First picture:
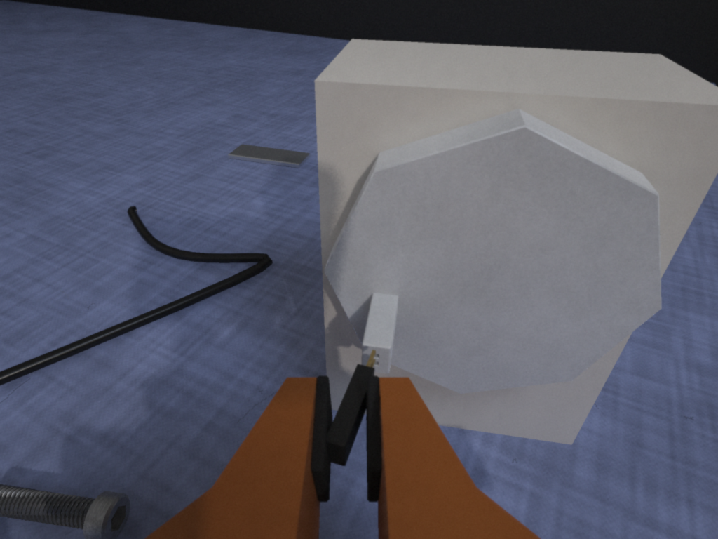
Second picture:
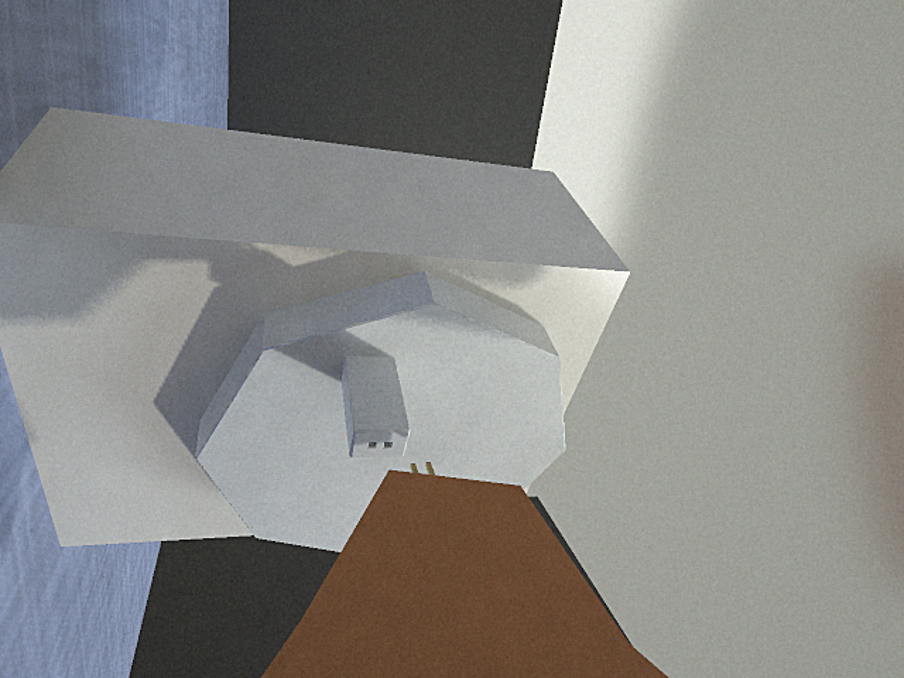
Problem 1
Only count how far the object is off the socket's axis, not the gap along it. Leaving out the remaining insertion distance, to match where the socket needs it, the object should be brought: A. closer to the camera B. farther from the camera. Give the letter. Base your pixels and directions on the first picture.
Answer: B
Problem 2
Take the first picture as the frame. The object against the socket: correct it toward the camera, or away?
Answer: away
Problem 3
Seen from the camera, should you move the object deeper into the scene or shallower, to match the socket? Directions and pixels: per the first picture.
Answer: Deeper
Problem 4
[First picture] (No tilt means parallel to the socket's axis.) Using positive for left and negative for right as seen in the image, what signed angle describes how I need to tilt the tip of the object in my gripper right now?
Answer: 9°
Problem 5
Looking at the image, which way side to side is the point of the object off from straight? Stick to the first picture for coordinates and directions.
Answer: Right
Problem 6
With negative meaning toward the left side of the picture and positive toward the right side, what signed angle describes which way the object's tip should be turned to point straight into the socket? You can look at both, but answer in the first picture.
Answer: -9°
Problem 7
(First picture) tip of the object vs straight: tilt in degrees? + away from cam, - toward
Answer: +2°
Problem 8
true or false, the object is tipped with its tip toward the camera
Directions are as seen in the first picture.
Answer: false
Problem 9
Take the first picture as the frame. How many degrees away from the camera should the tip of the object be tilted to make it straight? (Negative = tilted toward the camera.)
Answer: -2°
